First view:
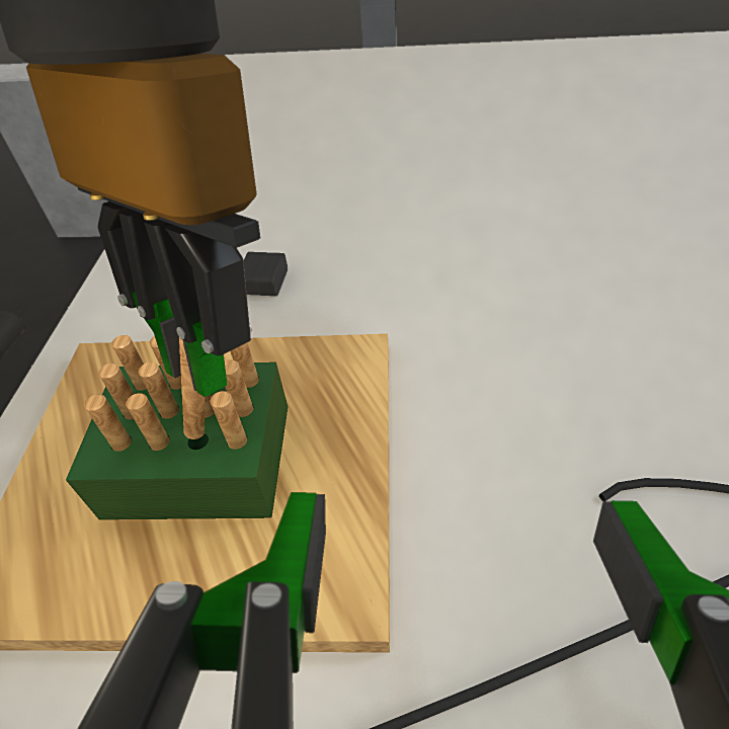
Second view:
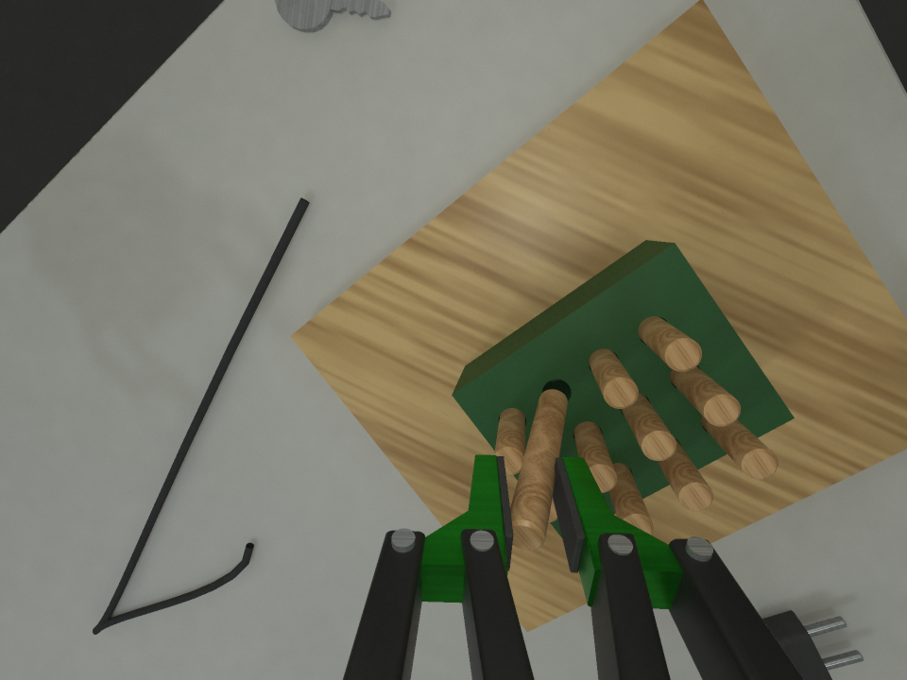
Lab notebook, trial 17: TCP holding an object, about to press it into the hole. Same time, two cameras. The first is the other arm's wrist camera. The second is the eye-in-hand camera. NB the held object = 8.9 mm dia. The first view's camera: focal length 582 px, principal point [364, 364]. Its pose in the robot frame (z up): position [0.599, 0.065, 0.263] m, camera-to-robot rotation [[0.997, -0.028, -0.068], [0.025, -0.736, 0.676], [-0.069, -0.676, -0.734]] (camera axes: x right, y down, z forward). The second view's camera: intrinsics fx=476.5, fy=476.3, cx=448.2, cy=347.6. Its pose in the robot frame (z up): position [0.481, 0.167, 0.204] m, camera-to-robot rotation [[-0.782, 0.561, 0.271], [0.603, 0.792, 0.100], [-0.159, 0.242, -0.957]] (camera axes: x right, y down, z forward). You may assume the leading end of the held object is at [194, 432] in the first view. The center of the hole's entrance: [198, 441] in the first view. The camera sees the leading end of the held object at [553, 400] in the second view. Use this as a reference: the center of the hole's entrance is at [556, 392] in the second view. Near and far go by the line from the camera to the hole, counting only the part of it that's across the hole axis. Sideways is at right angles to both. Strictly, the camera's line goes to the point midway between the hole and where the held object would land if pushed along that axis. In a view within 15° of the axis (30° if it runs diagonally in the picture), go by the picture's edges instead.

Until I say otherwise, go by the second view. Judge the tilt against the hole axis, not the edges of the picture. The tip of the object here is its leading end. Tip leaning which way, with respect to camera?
Toward the camera.
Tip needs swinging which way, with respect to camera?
Away from the camera.
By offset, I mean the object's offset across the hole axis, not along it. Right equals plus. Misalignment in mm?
-1.3 mm
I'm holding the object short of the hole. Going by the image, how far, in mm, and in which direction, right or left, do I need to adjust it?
1.3 mm, right
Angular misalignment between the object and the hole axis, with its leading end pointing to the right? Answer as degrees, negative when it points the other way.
11
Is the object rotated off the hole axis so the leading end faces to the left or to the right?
right
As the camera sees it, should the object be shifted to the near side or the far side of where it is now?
the far side
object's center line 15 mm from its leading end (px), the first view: [193, 410]
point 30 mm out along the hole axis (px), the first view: [177, 399]
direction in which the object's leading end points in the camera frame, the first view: [-0.18, 0.72, 0.68]
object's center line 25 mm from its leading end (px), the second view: [543, 448]
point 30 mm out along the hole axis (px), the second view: [563, 429]
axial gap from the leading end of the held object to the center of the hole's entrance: 8.1 mm
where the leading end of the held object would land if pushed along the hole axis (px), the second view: [552, 391]
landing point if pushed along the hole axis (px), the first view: [199, 443]
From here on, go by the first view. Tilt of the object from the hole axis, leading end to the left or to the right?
left
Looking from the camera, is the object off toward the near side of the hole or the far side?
Near side
